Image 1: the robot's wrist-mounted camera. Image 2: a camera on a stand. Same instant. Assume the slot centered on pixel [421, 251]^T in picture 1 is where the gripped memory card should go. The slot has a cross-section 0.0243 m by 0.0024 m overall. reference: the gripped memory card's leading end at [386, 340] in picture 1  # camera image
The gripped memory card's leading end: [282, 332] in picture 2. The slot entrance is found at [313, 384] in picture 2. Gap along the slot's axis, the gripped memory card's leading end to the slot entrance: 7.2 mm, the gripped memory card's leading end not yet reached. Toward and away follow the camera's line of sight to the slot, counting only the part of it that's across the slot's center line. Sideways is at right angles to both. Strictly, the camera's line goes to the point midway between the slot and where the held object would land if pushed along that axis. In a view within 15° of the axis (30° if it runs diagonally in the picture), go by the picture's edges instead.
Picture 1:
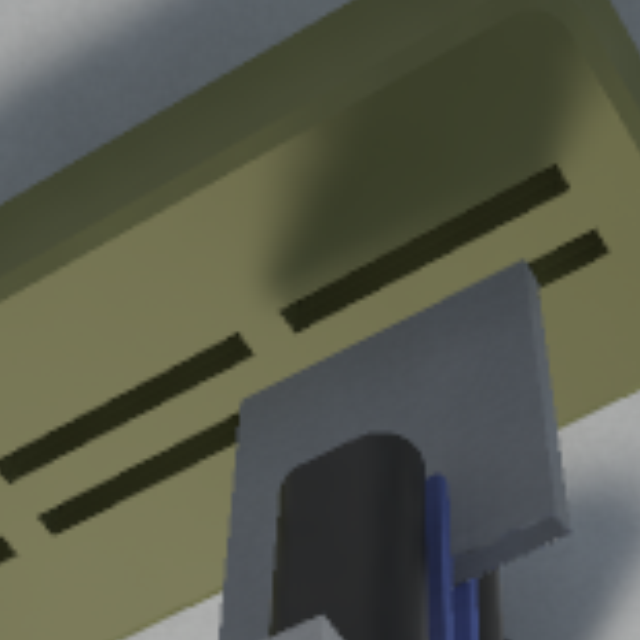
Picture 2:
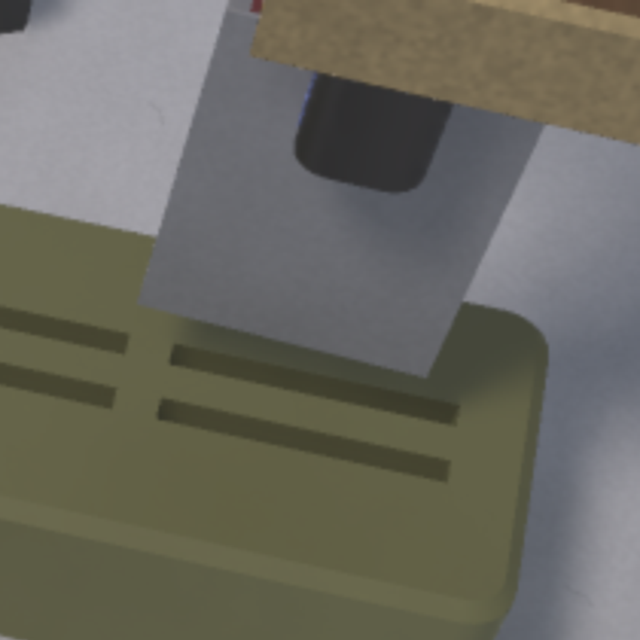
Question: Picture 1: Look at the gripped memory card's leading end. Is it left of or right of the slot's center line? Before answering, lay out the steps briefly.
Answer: Leading end at [386, 340], slot at [421, 251]
Gap along the axis ≈ 7.2 mm
Pushed straight in, it lands at [388, 293]
Its miss has a component of 31.6 px left
Scale that way ≈ 13.15 px/mm
Offset = 31.6 / 13.15 = 2.4 mm
Answer: left
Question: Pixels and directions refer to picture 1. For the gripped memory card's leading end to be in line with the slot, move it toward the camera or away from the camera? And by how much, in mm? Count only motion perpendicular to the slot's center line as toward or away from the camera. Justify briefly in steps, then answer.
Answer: Picture 1: leading end at [386, 340], slot at [421, 251]
Picture 2: leading end at [282, 332], slot at [313, 384]
Let g be the gap along the axis, d the offset away from picture 1's camera, and s the offset to the right in picture 1
s ≈ -2.4 mm
In picture 1 it looks 6.6 mm out along the axis: 0.47 g + 0.88 d + 0.01 s = 6.6
In picture 2 it looks 3.2 mm out along the axis: 0.67 g - 0.66 d - 0.32 s = 3.2
Solving: g = 7.2 mm, d = 3.7 mm
Answer: toward, 3.7 mm
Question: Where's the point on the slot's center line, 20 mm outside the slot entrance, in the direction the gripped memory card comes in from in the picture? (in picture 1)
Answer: [418, 389]
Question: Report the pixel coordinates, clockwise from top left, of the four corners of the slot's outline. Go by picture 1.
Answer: [278, 310], [555, 163], [571, 189], [295, 334]
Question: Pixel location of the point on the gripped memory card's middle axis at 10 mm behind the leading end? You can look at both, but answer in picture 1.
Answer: [387, 412]
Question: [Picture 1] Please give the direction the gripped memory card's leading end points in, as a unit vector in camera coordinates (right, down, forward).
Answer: [0.00, -0.60, 0.80]
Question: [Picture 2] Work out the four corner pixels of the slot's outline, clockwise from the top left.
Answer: [173, 343], [459, 404], [456, 426], [168, 364]
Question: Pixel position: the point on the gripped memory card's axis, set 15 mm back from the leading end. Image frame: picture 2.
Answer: [331, 205]
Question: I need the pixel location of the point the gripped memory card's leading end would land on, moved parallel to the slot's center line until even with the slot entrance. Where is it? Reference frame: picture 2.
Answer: [262, 390]
